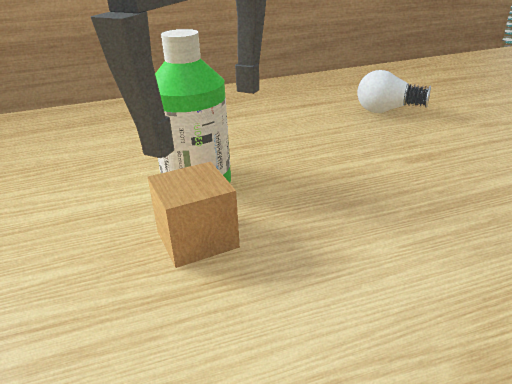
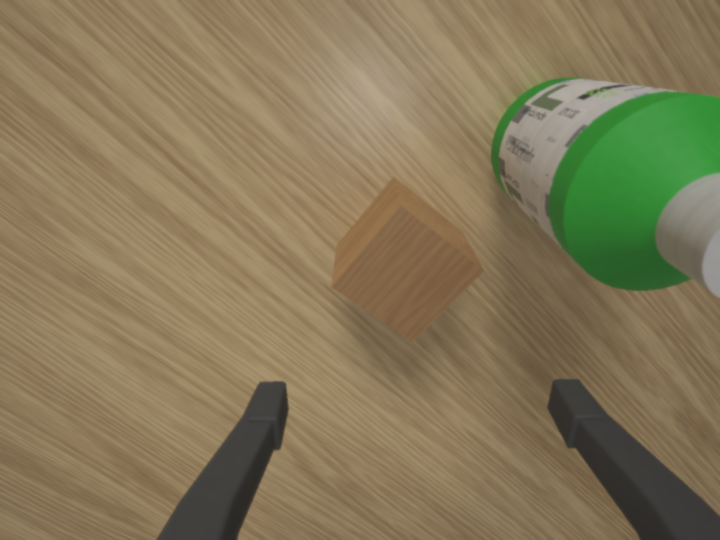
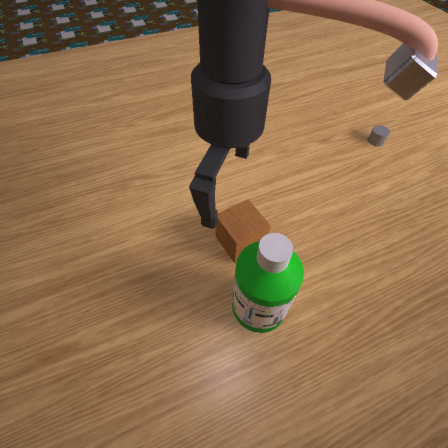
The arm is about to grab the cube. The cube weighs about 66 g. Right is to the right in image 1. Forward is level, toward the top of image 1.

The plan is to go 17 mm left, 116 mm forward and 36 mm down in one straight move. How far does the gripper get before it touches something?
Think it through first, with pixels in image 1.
Path of the gripper's tip: (210, 116) to (206, 106)
Height above the table: 99 mm to 64 mm
After 115 mm, a finger hits the bottle at (169, 125).
Answer: About 115 mm
